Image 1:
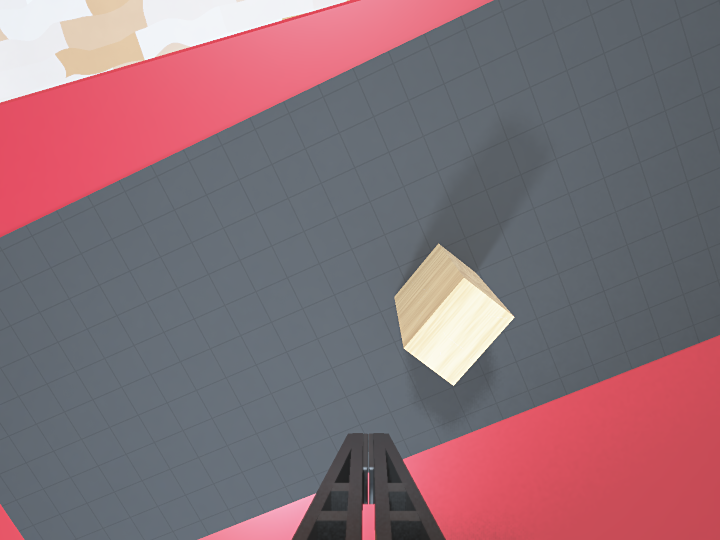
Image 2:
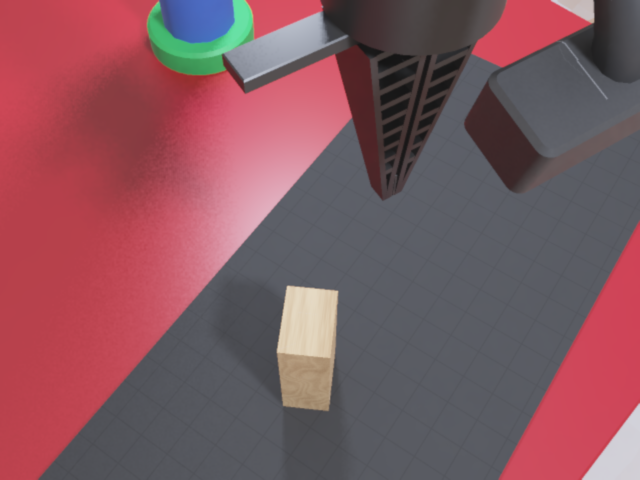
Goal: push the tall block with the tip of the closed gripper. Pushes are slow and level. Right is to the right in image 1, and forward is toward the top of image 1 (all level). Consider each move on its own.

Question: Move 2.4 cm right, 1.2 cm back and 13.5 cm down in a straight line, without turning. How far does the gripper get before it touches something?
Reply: About 10.3 cm

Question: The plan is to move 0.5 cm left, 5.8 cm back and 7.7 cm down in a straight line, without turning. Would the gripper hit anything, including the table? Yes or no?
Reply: No

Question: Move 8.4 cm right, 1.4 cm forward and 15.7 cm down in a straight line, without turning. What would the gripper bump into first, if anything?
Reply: The tall block
